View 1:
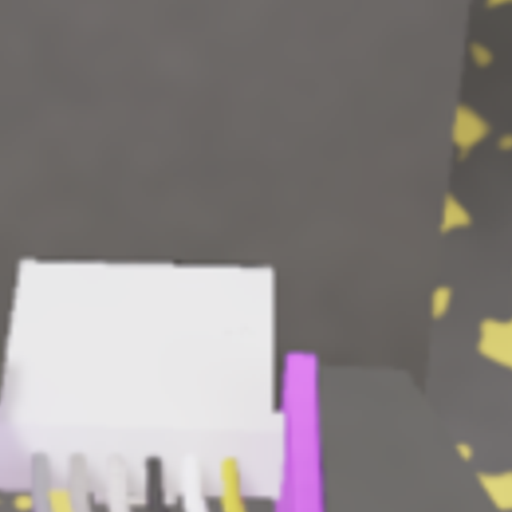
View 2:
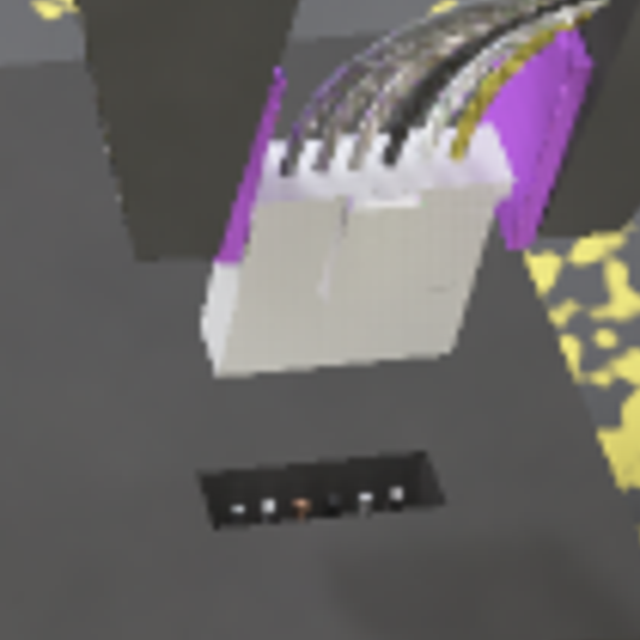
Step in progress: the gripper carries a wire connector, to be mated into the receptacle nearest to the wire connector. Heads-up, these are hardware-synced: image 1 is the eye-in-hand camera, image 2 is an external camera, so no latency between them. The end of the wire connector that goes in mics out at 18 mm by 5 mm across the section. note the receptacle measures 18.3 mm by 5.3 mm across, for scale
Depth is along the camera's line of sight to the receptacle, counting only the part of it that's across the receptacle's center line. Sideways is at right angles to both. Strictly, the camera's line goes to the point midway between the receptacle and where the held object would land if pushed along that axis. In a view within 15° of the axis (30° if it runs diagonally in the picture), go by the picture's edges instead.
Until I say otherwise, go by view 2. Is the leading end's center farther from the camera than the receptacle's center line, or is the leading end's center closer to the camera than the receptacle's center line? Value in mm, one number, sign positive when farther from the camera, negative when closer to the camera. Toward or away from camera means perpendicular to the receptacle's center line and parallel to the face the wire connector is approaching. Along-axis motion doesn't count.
6

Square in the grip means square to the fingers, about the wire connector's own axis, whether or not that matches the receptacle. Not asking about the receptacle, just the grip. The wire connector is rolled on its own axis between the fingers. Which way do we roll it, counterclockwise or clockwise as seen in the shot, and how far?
Clockwise, 2°

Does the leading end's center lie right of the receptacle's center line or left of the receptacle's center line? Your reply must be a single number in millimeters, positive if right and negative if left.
-3

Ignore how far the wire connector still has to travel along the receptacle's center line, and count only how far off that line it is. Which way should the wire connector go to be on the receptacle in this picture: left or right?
right

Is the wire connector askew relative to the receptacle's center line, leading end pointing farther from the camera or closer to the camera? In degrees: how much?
0°
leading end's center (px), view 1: [146, 293]
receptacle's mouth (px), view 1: [146, 290]
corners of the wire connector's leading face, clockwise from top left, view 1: [22, 260], [270, 267], [267, 325], [25, 318]
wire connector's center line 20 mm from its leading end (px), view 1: [134, 459]
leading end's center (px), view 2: [324, 342]
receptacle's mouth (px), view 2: [321, 489]
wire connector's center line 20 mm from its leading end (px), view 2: [371, 164]
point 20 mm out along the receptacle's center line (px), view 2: [369, 324]
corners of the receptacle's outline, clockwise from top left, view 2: [196, 473], [427, 450], [447, 506], [213, 529]
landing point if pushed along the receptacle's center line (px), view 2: [302, 423]
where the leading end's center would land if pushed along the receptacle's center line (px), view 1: [151, 220]
